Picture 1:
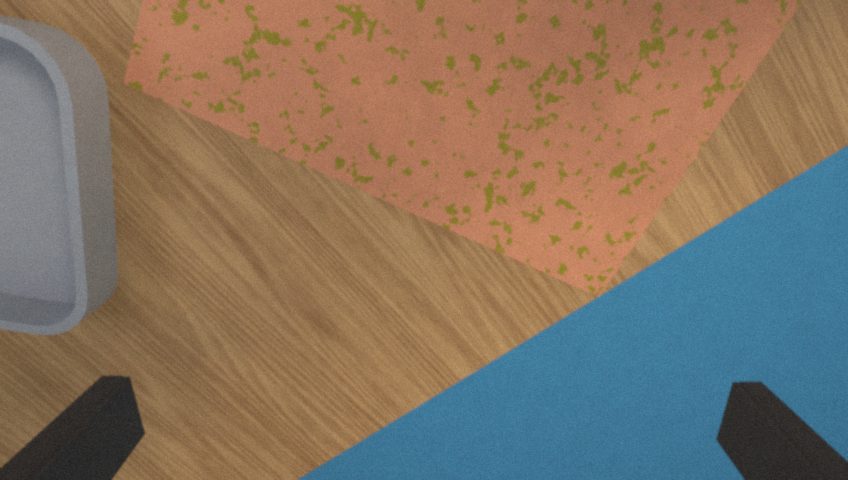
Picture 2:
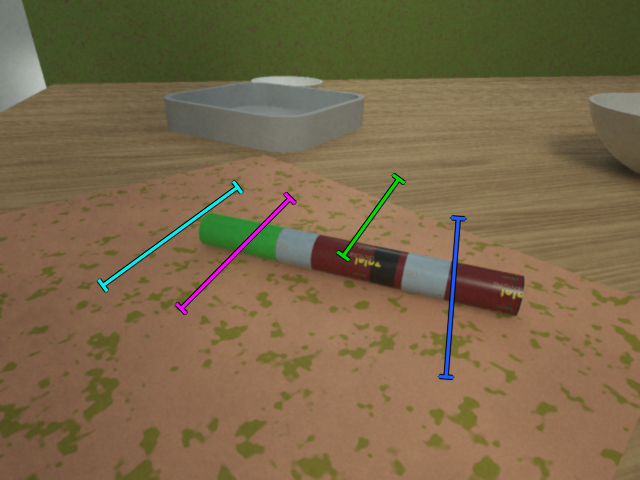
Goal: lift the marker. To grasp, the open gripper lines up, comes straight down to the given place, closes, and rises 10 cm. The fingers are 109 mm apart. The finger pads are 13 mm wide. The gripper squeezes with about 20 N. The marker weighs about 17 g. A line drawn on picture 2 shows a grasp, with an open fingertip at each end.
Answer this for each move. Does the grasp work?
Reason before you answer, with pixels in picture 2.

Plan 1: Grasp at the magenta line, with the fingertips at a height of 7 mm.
Open fingertips: (181, 308) and (290, 198)
Way in: clear.
The fingers overlap it by 9 mm from their tips.
Width at the pads: 16 mm
Once gripped, the pads press on it head-on.
Weight: about 17 g
Center of mass: (344, 258), 47 mm horizontally from the middle of where it's gripped
The pads can hold that.
Answer: Yes
